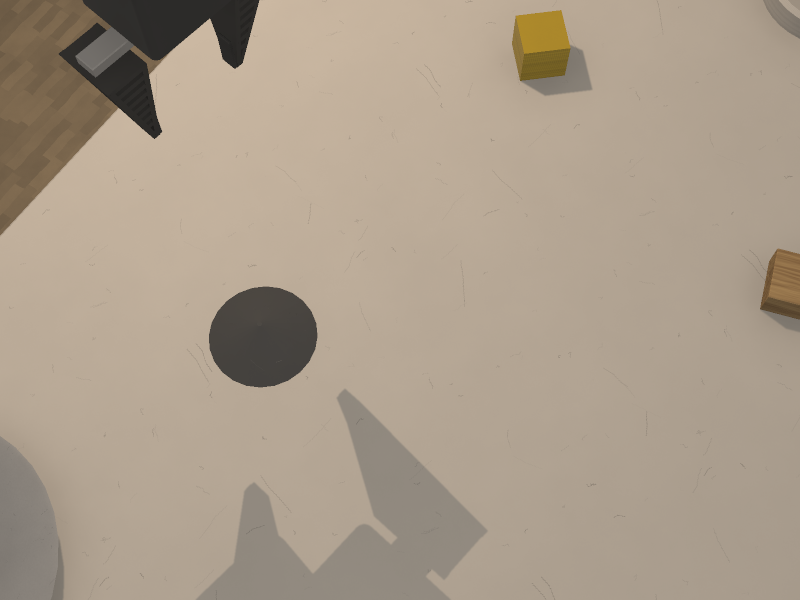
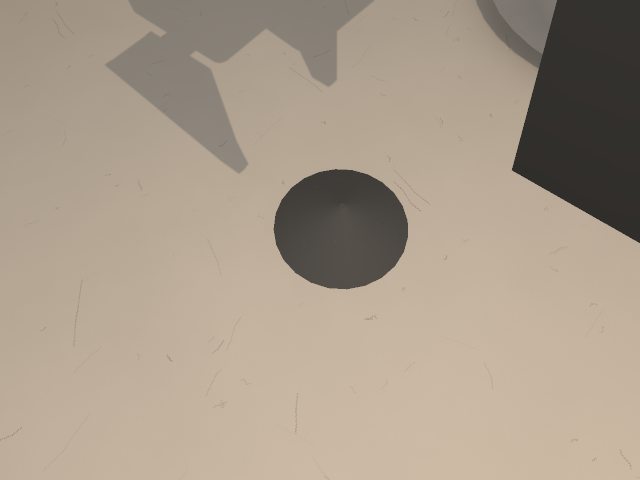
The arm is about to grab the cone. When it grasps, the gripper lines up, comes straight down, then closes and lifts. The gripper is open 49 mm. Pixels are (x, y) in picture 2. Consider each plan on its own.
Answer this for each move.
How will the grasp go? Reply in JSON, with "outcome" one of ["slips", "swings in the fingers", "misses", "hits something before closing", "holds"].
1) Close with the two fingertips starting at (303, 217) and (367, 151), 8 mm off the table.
{"outcome": "hits something before closing"}
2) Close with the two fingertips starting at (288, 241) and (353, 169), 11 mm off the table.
{"outcome": "slips"}
